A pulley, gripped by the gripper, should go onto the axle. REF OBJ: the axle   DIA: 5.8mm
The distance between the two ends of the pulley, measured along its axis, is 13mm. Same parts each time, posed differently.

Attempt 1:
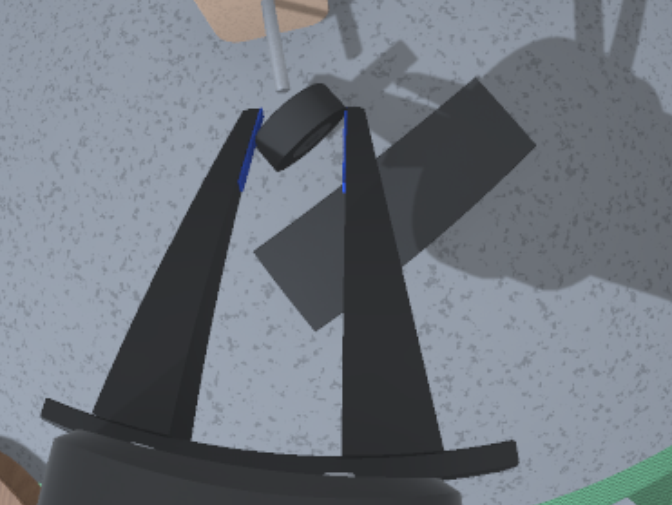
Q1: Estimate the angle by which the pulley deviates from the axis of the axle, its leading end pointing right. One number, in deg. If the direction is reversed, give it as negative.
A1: -29
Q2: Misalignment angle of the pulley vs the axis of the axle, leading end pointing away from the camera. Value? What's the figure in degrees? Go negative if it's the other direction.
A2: -2
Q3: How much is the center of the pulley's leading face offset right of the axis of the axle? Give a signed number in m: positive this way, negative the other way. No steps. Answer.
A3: 0.0005

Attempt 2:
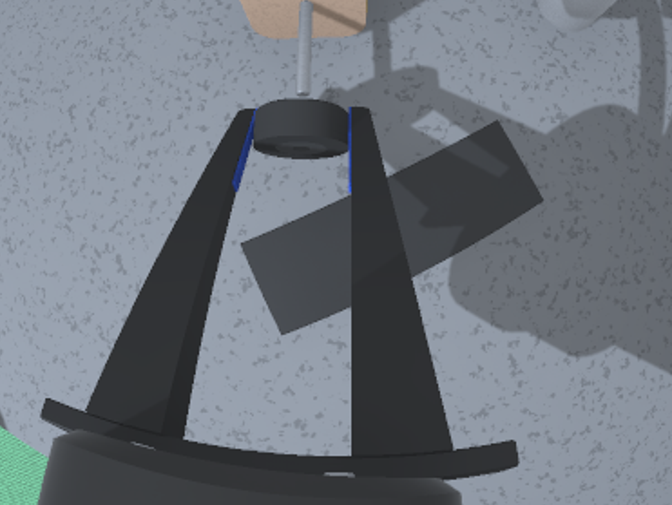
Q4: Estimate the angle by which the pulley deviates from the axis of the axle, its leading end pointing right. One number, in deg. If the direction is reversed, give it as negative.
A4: 0
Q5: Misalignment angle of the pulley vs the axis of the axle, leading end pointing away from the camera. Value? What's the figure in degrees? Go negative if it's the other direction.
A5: 0
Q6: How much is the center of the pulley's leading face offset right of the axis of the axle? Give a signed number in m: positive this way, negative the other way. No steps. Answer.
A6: 0.0000

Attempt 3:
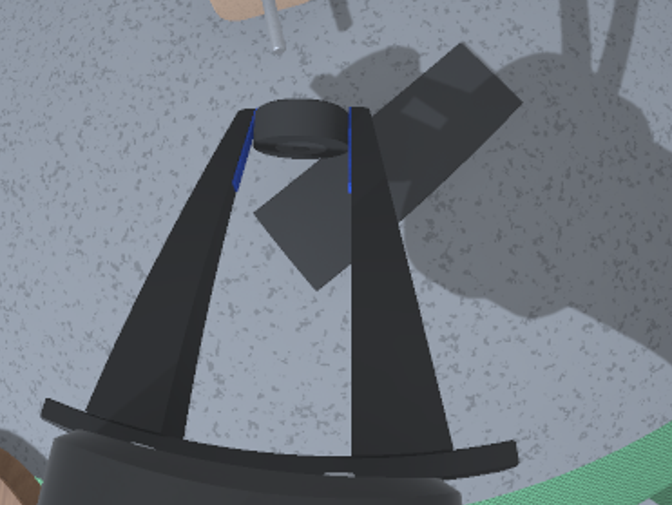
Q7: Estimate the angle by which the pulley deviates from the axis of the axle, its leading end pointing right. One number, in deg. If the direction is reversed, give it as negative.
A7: 15
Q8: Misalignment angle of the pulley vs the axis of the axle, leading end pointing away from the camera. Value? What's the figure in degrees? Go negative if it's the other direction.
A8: -2
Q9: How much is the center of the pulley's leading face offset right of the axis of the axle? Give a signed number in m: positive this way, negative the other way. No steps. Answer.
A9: 0.0027

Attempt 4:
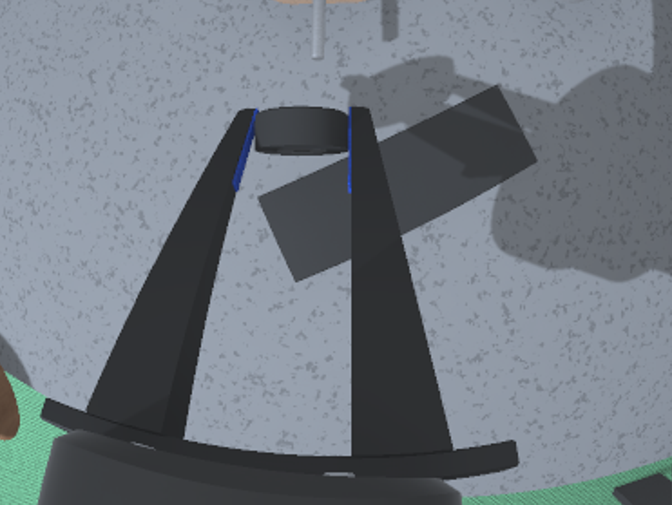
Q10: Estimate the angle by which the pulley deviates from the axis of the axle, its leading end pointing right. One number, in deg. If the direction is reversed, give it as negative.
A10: -1
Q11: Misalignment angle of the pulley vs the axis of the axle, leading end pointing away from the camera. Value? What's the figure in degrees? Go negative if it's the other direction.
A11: -1
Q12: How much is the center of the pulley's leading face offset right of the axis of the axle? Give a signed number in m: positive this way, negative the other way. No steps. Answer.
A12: -0.0055
